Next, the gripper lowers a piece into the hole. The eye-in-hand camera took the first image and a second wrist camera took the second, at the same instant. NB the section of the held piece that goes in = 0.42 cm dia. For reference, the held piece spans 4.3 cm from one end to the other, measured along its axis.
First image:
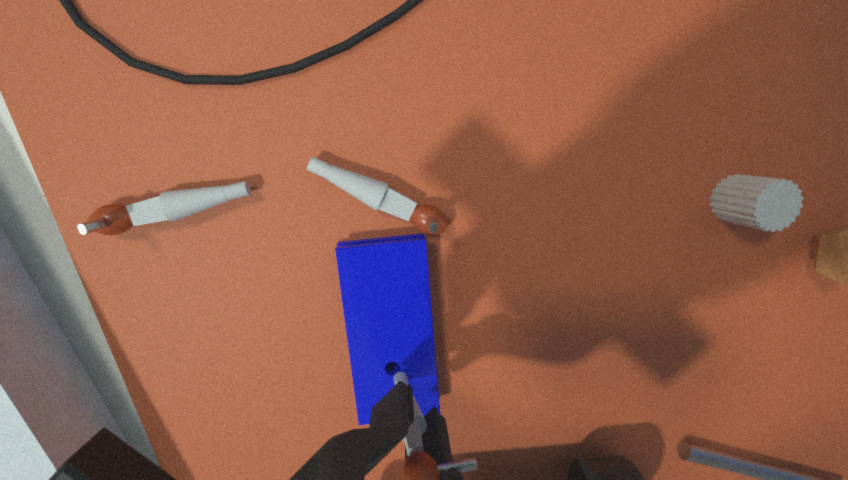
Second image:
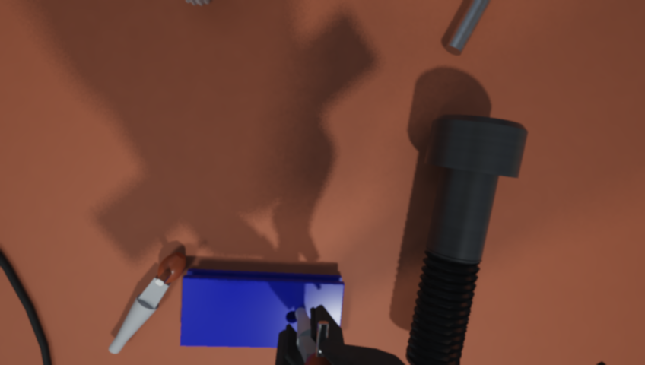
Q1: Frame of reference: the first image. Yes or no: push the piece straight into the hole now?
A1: No. Tilt the piece's tail end 4° to the left and 5° toward the viewer, pivoting on its tip. Shift the piece 2.1 mm to the left and 2.9 mm toward the viewer. Then guide it straight in.
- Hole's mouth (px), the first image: x=392, y=368
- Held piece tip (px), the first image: x=400, y=377
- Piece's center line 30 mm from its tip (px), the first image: x=415, y=450
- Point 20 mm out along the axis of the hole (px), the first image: x=395, y=408
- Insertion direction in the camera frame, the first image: [-0.10, -0.23, 0.97]
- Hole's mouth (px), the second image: x=292, y=317
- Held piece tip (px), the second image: x=300, y=312
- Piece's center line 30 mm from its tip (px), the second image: x=314, y=355
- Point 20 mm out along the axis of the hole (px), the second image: x=294, y=348
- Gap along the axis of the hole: 0.4 mm
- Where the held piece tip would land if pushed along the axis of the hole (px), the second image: x=300, y=312
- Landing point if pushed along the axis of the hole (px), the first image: x=400, y=376
